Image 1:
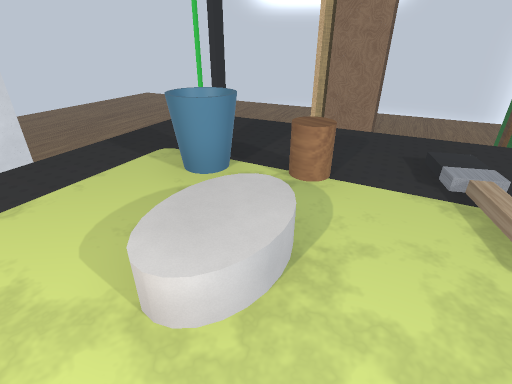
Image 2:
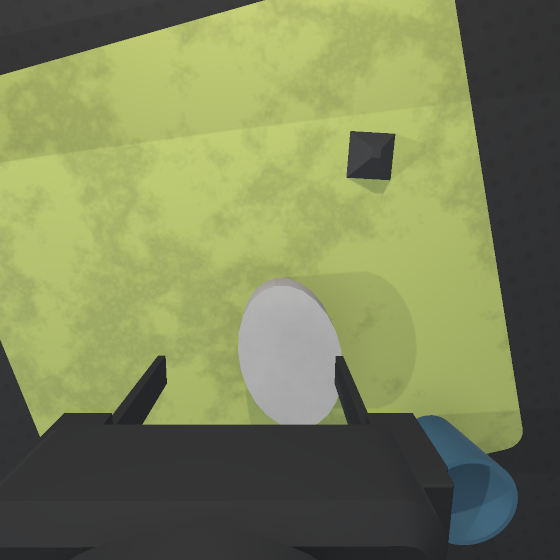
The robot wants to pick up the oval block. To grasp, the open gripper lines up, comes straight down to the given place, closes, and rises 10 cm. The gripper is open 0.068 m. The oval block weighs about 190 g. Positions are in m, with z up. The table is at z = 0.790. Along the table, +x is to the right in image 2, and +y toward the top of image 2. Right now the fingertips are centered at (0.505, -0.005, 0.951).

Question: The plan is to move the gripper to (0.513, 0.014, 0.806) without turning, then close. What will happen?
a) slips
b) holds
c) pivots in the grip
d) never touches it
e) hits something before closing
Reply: d

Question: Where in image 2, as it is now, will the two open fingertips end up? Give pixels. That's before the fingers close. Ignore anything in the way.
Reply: (227, 266) and (318, 267)

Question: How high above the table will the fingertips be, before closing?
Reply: 0.016 m

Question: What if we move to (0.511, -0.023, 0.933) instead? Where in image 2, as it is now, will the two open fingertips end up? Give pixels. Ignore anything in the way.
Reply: (193, 391) and (341, 391)

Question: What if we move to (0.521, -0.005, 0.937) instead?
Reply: (212, 355) and (367, 356)
